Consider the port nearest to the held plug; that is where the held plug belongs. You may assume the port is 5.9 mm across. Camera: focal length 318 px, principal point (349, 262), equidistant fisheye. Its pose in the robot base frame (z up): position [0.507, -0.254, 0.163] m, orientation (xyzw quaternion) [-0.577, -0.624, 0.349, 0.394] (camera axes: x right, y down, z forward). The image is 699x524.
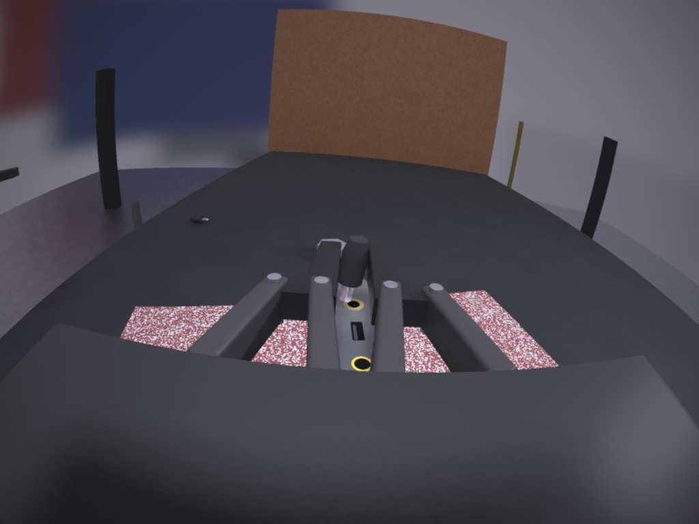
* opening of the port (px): (353, 304)
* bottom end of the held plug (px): (345, 299)
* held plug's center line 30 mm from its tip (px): (358, 242)
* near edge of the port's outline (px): (353, 307)
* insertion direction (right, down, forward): [-0.09, 0.89, 0.45]
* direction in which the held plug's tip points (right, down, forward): [-0.19, 0.86, 0.48]
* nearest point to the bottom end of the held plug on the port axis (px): (354, 296)
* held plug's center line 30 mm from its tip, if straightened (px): (350, 240)
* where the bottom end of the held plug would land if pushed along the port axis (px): (344, 307)
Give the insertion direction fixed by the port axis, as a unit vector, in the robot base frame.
[0.00, 0.00, -1.00]
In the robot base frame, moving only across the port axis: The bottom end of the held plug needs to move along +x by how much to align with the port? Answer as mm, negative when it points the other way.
-3.4
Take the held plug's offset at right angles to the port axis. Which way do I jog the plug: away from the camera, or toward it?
away
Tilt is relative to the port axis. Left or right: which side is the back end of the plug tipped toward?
Right
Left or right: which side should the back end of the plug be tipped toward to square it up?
Left
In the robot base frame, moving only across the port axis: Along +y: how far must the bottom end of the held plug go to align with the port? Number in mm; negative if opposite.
+4.4
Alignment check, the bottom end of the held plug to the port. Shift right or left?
right
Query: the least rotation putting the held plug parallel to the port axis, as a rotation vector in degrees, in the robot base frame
[6, -2, 0]
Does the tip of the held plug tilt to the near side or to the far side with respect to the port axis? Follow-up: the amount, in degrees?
far side, 2 degrees
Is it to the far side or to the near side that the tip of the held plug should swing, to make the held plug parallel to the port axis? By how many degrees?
near side, 2 degrees
